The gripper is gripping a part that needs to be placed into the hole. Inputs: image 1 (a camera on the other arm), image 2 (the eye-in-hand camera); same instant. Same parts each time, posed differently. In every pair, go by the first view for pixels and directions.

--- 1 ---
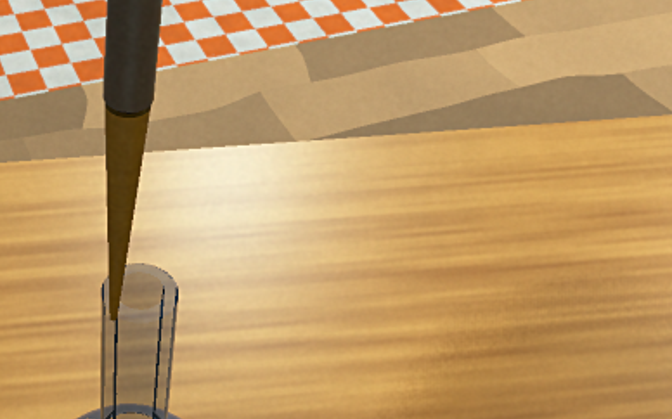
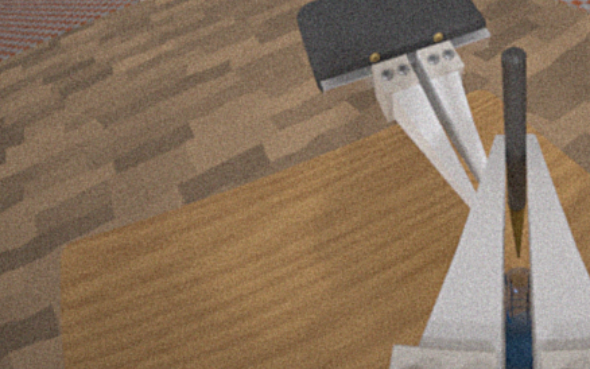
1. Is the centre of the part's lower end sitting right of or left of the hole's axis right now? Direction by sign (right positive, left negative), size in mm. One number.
-3.7
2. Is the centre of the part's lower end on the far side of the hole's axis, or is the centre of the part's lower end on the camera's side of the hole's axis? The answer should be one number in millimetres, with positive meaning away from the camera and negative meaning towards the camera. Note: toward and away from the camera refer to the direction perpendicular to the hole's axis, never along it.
-7.3
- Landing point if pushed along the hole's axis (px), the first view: (113, 329)
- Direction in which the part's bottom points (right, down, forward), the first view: [-0.04, 0.76, 0.65]

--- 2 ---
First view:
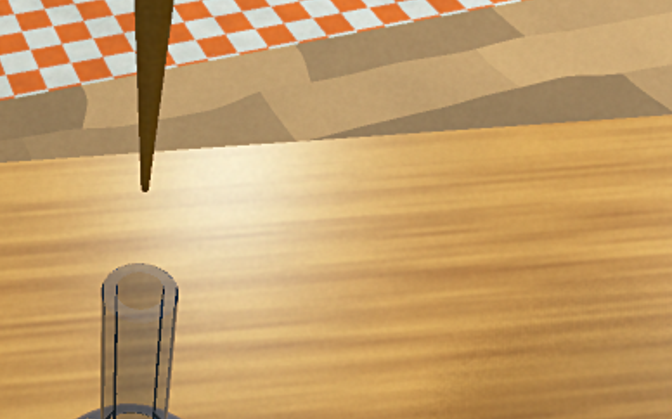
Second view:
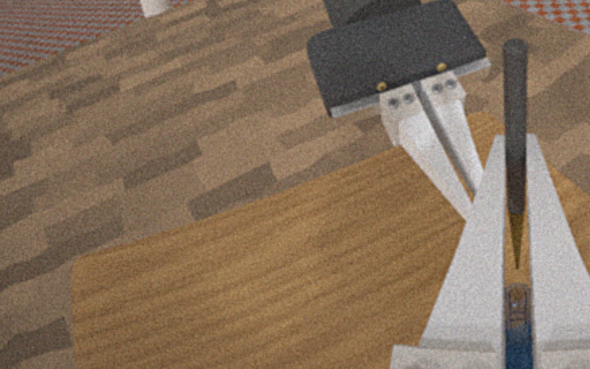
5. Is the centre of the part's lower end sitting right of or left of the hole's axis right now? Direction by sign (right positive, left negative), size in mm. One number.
0.0
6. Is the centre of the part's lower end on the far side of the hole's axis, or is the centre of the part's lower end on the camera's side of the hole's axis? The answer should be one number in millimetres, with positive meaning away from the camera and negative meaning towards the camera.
0.0
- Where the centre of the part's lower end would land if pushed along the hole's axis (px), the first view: (140, 290)
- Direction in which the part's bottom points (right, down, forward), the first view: [-0.01, 0.73, 0.69]

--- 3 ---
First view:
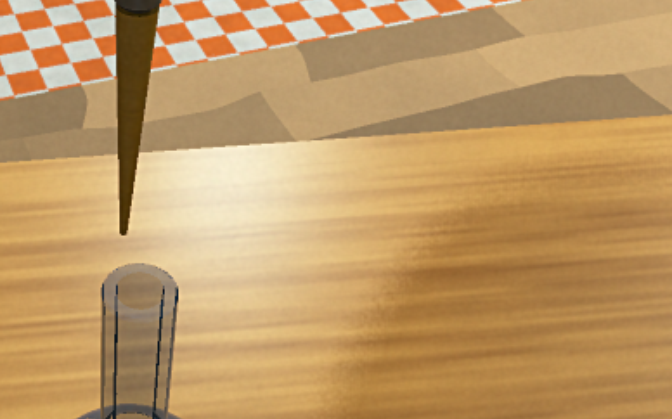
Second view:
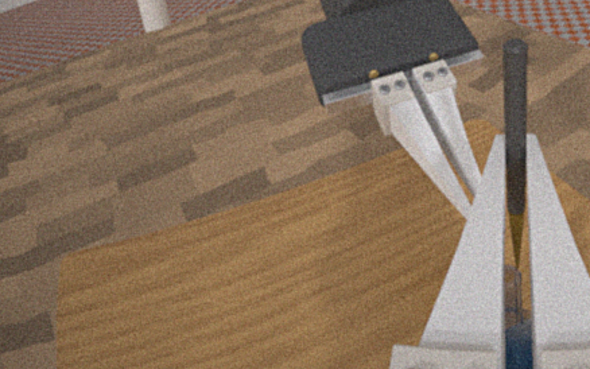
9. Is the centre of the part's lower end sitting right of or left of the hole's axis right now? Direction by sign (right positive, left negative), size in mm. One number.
-2.7
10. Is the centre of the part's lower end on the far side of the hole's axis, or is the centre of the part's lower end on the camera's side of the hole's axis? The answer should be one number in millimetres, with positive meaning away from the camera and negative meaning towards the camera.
3.9
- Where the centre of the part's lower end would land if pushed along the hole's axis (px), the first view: (122, 269)
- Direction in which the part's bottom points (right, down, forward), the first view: [-0.03, 0.77, 0.63]
